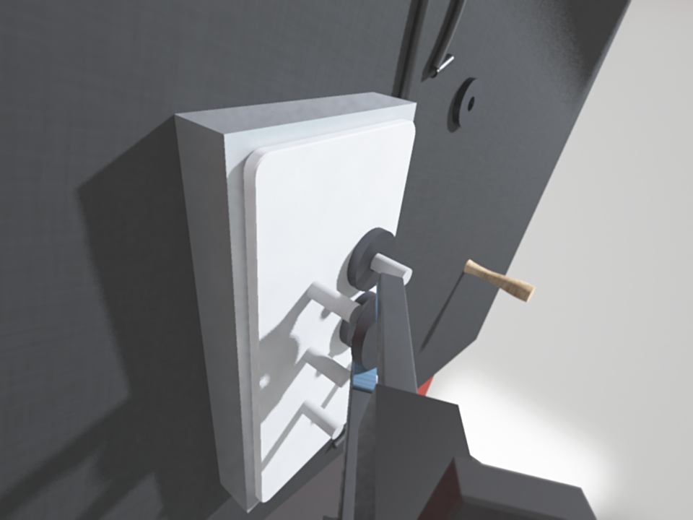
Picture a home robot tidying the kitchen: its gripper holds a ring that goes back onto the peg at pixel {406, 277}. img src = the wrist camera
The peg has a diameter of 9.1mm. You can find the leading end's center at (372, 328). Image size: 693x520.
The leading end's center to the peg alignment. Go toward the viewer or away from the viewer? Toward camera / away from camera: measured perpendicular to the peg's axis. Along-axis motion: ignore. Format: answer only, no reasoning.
away

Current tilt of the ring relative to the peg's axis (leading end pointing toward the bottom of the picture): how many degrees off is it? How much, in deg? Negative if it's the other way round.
6.7

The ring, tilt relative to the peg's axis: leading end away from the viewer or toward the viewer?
away
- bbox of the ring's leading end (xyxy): [350, 293, 392, 364]
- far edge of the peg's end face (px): (409, 279)
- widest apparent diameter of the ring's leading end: 76 px
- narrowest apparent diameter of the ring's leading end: 31 px
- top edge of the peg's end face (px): (411, 269)
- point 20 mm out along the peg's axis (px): (441, 295)
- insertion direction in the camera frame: [-0.77, -0.41, 0.49]
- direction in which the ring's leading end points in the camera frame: [-0.80, -0.30, 0.51]
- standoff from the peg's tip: 3.7 mm
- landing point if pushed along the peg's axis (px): (366, 324)
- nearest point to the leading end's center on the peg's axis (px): (412, 280)
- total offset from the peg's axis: 33.7 mm
